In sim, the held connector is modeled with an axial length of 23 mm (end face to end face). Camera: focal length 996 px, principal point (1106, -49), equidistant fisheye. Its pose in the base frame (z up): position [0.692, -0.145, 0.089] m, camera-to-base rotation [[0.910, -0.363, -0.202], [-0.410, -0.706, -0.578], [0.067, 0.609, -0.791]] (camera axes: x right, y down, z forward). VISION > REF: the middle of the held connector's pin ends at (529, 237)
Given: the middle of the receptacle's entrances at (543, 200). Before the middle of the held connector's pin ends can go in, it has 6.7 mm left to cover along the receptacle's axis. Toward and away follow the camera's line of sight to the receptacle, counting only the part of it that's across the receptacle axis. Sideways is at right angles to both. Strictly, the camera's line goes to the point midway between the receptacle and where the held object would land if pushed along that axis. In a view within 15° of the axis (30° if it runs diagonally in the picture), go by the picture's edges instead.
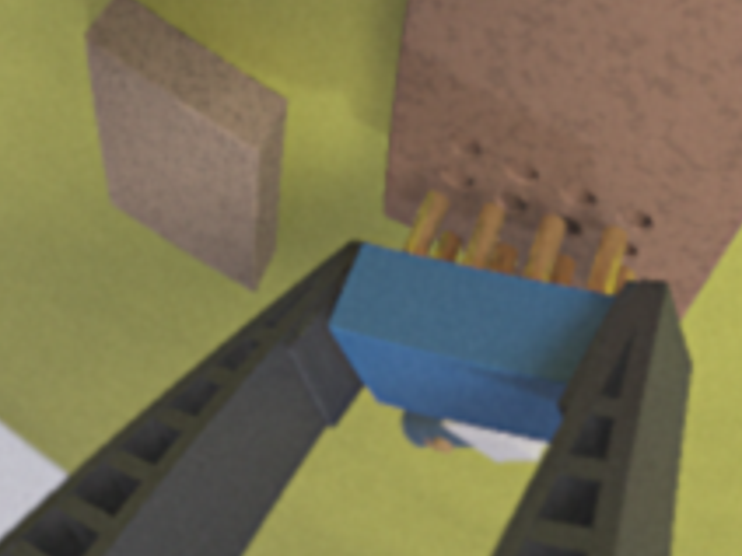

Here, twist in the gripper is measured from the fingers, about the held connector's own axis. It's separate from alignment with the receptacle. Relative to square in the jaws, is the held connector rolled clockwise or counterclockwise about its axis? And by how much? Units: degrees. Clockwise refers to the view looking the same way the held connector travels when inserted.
13 deg clockwise
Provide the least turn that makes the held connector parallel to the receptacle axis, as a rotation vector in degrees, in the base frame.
[1, -2, 0]
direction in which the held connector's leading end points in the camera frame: [-0.10, -0.59, 0.80]
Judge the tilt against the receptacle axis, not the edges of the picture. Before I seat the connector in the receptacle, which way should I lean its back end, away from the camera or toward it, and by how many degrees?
Away from the camera, by 2 degrees.
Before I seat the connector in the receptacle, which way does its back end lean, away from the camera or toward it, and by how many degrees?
Toward the camera, by 2 degrees.
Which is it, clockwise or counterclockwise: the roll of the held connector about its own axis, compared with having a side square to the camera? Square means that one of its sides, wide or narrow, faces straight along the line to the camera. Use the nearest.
counterclockwise
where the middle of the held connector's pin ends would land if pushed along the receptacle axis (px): (545, 195)
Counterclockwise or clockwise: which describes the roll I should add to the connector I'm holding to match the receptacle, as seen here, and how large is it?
Clockwise, 21°.
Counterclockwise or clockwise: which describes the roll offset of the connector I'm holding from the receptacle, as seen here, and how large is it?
Counterclockwise, 21°.
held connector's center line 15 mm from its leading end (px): (496, 337)
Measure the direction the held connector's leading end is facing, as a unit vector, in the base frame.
[-0.04, -0.01, -1.00]
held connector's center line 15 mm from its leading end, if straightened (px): (494, 339)
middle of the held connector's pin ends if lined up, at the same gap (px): (528, 241)
